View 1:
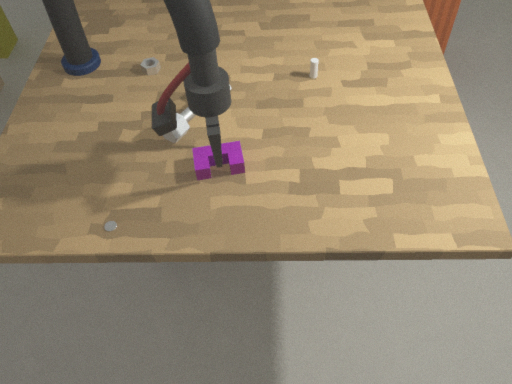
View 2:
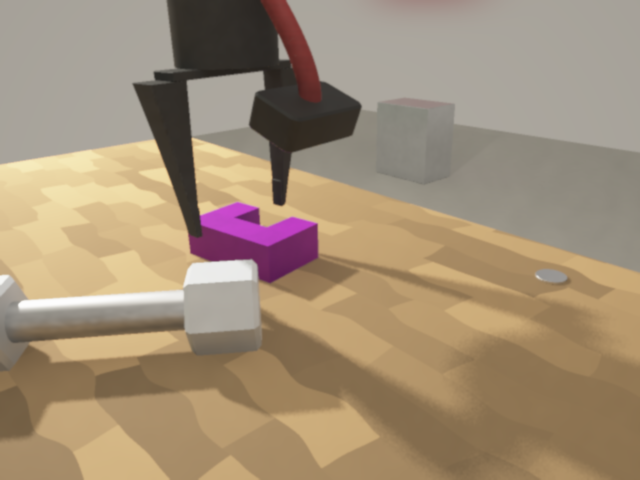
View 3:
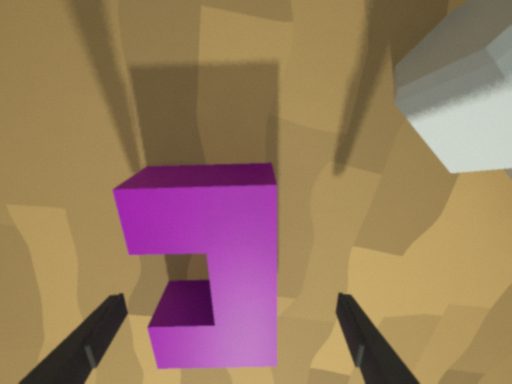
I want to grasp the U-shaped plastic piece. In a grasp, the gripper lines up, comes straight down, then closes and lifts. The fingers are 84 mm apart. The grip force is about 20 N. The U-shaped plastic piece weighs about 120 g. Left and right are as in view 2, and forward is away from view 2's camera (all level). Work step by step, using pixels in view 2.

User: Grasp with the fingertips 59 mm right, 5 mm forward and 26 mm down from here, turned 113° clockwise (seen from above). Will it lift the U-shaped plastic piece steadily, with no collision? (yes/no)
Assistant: Open fingertips: [293, 229] and [339, 264]
Their height above the table: 9 mm
Way in: clear.
The fingers overlap it by 21 mm from their tips.
They meet a corner or a slope.
That's too steep for friction to hold.
Answer: no
